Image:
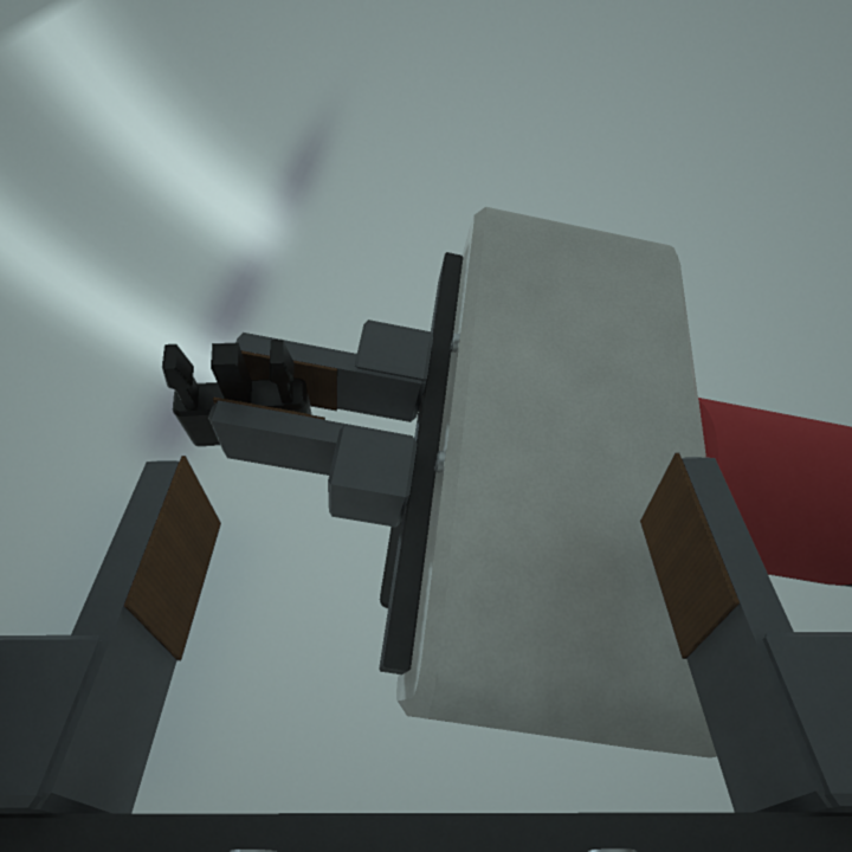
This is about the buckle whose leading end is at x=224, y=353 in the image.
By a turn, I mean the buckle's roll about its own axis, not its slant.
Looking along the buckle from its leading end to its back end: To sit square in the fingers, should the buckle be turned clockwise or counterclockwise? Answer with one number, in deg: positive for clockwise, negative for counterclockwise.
+14
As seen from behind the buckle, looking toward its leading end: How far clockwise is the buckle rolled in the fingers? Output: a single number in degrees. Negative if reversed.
+14
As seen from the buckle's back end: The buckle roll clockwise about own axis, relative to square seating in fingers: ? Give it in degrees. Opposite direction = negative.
+14
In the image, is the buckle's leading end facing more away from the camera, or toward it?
Toward
